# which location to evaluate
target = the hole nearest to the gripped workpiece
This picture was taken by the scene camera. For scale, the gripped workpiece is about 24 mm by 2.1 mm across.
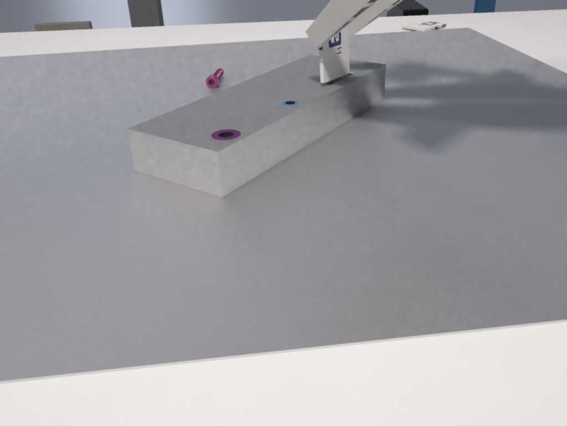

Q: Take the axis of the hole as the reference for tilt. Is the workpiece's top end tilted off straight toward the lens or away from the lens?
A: Away from the lens, 3 degrees.

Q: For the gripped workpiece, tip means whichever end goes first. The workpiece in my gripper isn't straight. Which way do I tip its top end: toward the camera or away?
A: Toward the camera.

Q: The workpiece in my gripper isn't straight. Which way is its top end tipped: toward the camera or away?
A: Away from the camera.

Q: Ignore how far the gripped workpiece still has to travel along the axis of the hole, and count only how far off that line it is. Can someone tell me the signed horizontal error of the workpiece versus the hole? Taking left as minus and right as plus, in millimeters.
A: -2.2 mm

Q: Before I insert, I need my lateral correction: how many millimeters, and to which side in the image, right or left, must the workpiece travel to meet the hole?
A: 2.2 mm, right

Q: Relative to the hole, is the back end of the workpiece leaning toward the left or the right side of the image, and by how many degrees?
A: Toward the left side, 3 degrees

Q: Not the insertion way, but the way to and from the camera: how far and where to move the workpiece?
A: 5.1 mm farther from the camera

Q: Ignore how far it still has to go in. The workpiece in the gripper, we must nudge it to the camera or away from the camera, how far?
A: Away from the camera, 5.1 mm.

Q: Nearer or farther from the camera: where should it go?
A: farther
